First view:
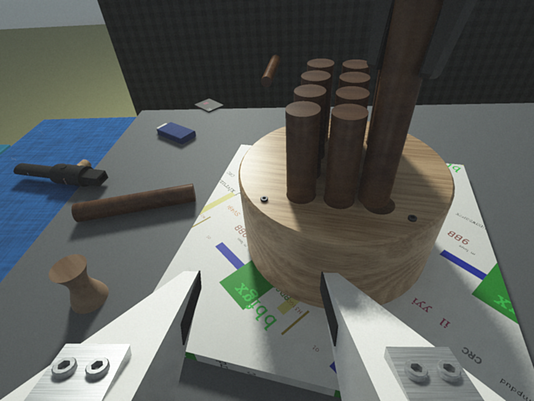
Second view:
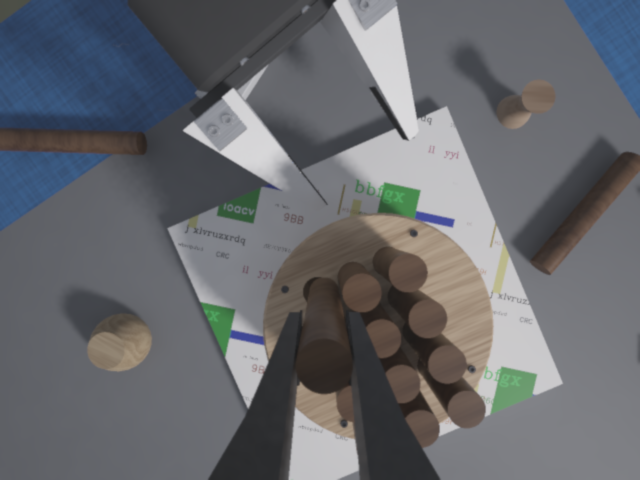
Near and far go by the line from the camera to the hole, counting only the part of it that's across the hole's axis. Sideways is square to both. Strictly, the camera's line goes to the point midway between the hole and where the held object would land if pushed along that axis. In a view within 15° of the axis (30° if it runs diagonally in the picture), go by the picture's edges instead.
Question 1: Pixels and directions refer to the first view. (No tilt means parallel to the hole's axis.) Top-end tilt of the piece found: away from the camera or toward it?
The top end is tilted 2° away from the camera.

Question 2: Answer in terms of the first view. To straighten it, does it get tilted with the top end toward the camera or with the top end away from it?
Top toward

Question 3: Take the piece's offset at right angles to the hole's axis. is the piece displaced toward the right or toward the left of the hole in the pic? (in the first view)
toward the left
